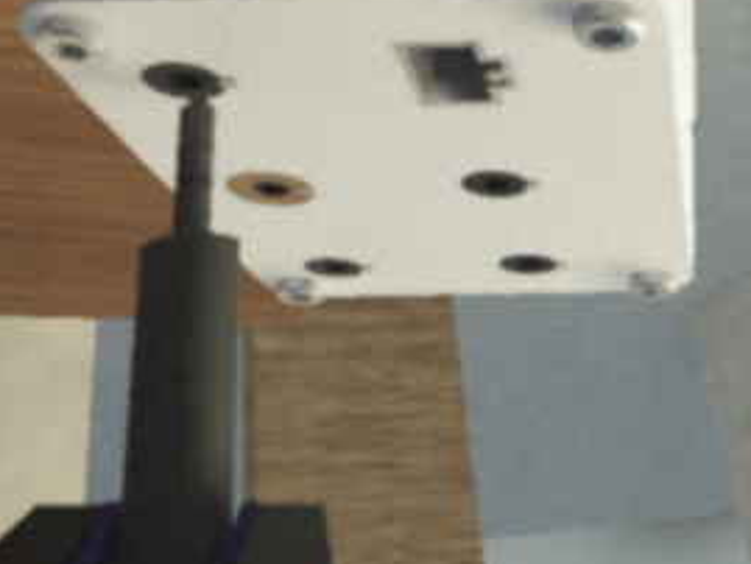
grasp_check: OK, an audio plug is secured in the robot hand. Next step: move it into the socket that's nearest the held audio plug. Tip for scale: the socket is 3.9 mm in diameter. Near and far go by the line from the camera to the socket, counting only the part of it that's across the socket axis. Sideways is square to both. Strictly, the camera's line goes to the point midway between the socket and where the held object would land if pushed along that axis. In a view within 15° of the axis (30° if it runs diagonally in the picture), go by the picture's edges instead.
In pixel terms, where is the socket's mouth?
[184, 81]
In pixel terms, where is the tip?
[197, 104]
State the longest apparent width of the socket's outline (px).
41
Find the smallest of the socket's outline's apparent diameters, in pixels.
17
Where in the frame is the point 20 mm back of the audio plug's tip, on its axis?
[187, 311]
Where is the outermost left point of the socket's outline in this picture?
[163, 77]
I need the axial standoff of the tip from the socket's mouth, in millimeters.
1.8
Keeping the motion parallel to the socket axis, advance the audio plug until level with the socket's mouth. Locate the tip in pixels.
[202, 88]
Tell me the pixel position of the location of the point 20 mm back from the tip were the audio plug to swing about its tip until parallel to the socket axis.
[143, 307]
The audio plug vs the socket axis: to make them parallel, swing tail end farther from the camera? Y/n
No
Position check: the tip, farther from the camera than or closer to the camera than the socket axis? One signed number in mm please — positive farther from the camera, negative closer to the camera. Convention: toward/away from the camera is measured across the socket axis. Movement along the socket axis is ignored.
0.9
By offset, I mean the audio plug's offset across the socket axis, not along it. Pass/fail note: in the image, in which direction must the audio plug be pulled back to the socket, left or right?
Left
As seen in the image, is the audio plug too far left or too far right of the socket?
Too far right
